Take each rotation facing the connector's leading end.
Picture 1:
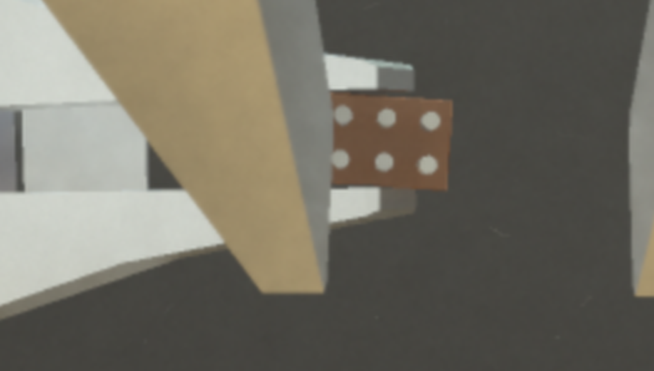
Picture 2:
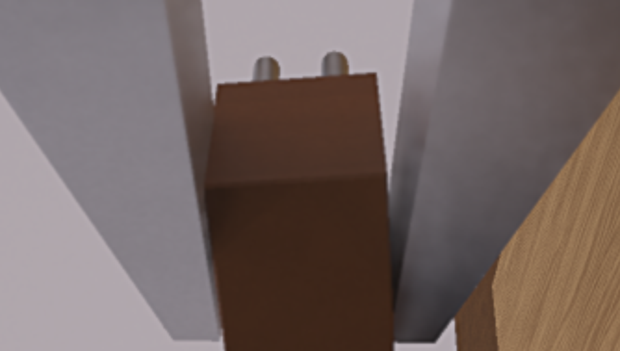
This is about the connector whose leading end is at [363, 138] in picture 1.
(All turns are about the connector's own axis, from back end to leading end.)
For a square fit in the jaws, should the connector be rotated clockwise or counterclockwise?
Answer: Counterclockwise
